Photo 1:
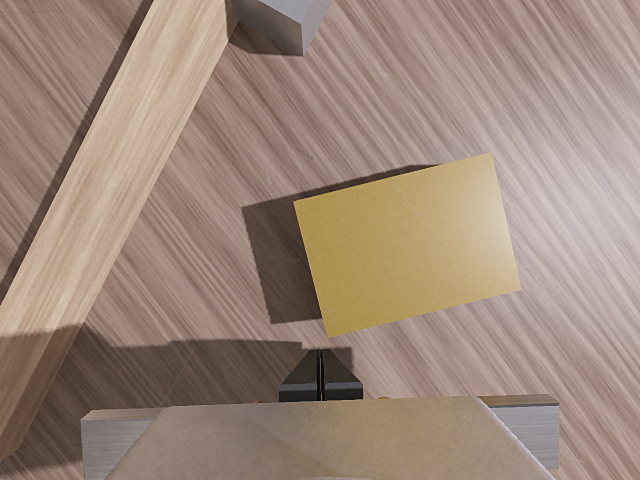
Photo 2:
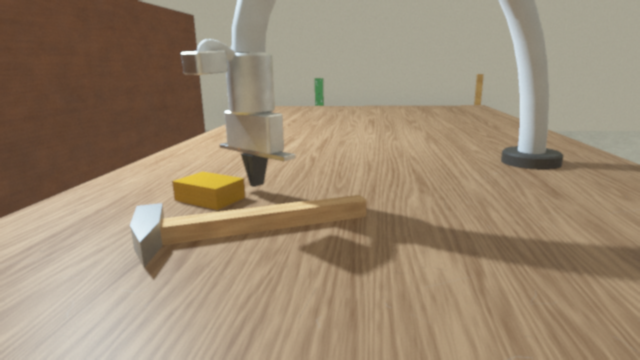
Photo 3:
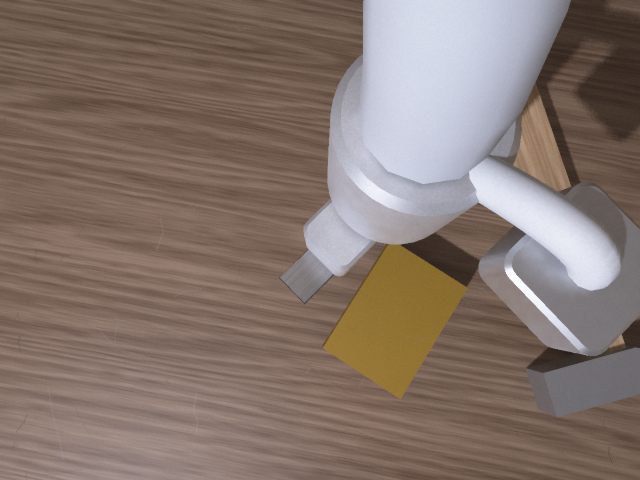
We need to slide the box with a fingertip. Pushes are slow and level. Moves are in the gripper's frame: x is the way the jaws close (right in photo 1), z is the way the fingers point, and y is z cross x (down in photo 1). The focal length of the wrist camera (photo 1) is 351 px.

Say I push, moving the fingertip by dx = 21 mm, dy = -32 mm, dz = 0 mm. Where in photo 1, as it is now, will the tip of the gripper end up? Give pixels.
[370, 290]

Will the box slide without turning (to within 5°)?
No.
